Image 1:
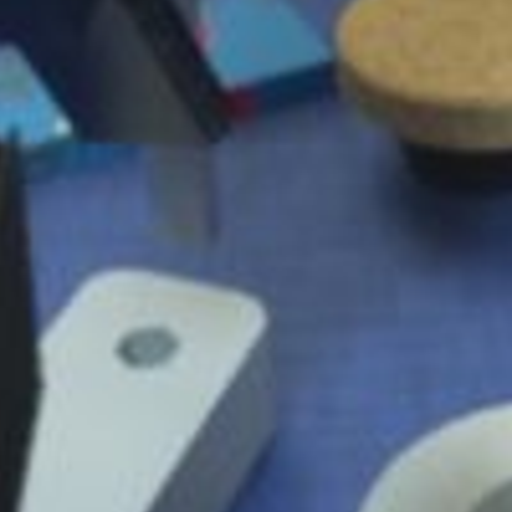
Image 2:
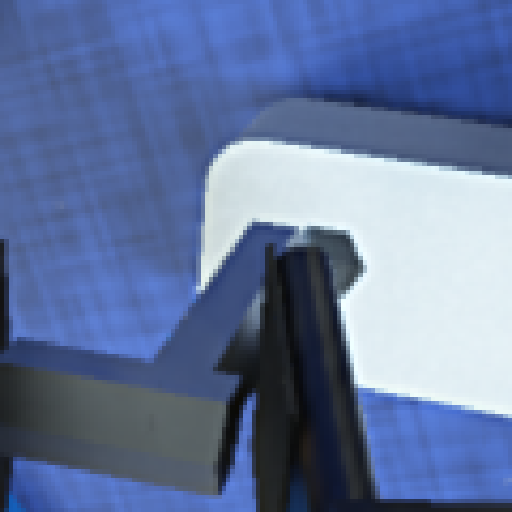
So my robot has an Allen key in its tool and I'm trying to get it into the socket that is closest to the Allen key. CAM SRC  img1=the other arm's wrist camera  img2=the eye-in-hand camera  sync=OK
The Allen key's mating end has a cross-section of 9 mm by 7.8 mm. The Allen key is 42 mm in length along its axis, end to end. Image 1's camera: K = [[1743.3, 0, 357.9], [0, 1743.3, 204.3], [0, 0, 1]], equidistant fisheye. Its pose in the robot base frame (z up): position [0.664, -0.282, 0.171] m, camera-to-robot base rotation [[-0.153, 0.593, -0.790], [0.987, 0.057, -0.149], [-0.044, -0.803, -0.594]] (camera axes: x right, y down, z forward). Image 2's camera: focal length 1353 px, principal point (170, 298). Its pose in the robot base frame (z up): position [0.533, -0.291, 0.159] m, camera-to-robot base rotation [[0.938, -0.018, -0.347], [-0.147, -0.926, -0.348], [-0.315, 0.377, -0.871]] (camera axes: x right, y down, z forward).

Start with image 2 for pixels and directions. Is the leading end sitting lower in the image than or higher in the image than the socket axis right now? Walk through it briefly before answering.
Leading end at (272, 258), socket at (324, 262)
Gap along the axis ≈ 19.0 mm
Pushed straight in, it lands at (315, 198)
Its miss has a component of 62.9 px toward the top of the picture
Scale that way ≈ 8.4 px/mm
Offset = 62.9 / 8.4 = 7.5 mm
Answer: Higher
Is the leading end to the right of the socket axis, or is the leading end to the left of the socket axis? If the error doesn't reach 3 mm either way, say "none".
none
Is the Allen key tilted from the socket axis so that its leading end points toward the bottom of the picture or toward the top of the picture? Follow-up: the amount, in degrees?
Down, 2 deg
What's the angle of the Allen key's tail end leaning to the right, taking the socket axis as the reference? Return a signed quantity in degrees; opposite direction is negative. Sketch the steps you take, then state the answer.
Leading end at (272, 258)
30 mm back along its center line: (196, 385)
If it were straight, that would be at (178, 391)
The difference has a component of 17.7 px to the right
At about 12.2 px/mm, that's 17.7 / 12.2 = 1.5 mm
Its tail end leans asin(1.5 / 30) = 3° that way, so its leading end points to the left
Answer: +3
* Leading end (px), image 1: (188, 237)
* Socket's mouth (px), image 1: (147, 347)
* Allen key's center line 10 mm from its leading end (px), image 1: (180, 175)
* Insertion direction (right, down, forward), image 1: [0.04, 0.80, 0.59]
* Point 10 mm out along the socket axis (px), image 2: (304, 295)
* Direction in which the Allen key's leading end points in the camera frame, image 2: [0.27, -0.36, 0.89]
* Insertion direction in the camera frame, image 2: [0.31, -0.38, 0.87]
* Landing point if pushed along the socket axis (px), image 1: (203, 351)
